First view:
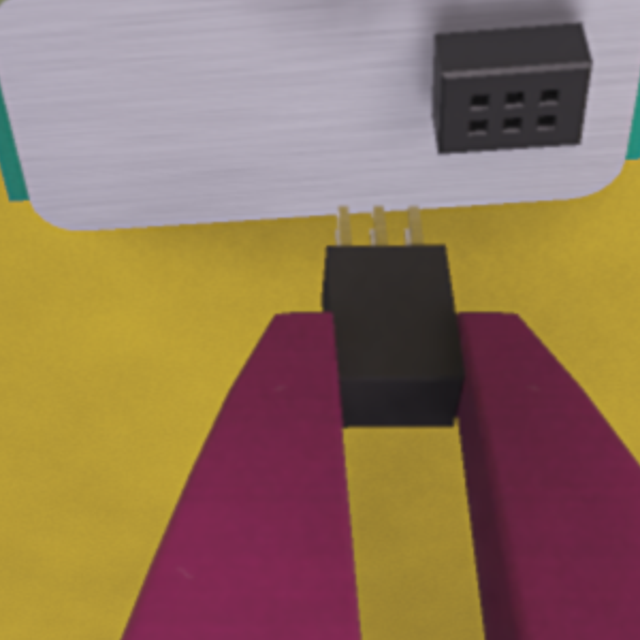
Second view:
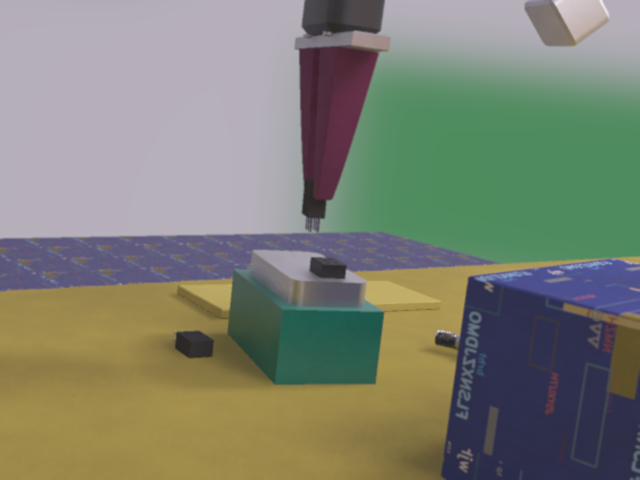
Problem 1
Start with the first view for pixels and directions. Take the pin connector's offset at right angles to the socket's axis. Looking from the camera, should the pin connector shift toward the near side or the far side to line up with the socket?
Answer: Near side
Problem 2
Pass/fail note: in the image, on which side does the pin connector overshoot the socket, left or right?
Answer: Left
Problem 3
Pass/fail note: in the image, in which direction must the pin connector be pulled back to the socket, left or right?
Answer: Right
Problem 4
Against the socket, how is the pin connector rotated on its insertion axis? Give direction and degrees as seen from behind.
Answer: Clockwise 5°
